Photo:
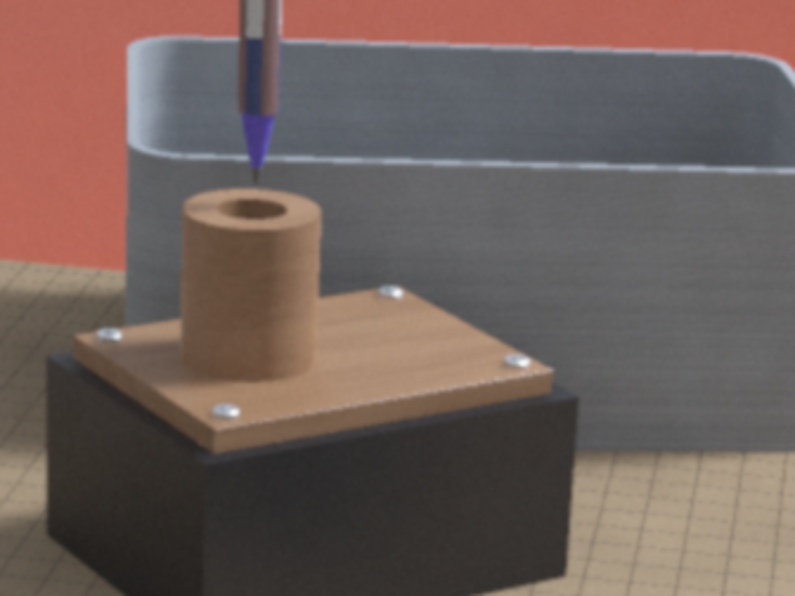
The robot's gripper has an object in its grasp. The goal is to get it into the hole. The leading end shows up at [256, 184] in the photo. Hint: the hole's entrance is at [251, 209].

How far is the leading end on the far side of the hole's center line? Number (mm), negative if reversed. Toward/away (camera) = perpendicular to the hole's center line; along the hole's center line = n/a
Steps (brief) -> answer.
Leading end at [256, 184], hole at [251, 209]
Gap along the axis ≈ 4.6 mm
Pushed straight in, it lands at [255, 205]
Its miss has a component of 3.7 px away from the camera
Scale that way ≈ 1.43 px/mm
Offset = 3.7 / 1.43 = 2.6 mm
Final answer: 2.6
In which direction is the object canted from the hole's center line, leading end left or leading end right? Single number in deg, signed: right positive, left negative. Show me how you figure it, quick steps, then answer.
Leading end at [256, 184]
30 mm back along its center line: [259, 39]
If it were straight, that would be at [259, 39]
The difference has a component of 0.4 px left
At about 5.03 px/mm, that's 0.4 / 5.03 = 0.1 mm
Its top leans asin(0.1 / 30) = 0° that way
Final answer: 0
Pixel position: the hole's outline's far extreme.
[252, 198]
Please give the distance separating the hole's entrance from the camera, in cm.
62.9 cm
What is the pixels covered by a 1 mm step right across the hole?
4.9
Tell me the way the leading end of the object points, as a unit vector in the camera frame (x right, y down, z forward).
[-0.05, 0.93, 0.38]
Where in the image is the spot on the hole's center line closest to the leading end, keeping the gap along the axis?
[252, 187]
